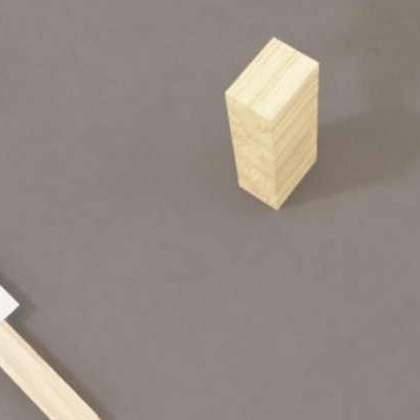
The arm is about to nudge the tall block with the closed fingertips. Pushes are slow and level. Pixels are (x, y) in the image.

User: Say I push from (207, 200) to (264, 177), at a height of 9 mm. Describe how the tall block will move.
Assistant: It slides along with almost no turn.
